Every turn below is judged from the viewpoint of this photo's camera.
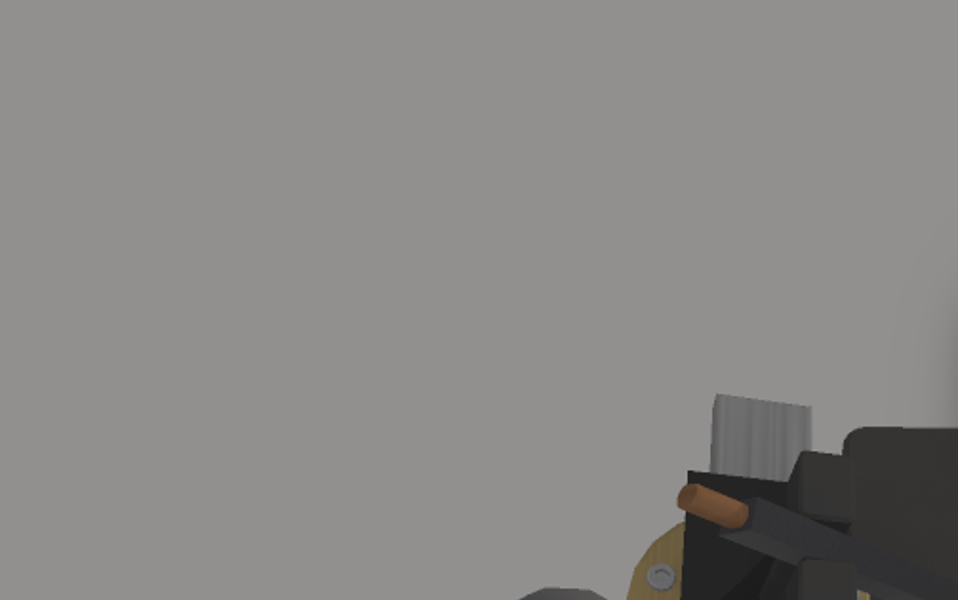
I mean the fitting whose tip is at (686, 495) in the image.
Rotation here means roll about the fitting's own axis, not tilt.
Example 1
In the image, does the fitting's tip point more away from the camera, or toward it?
toward
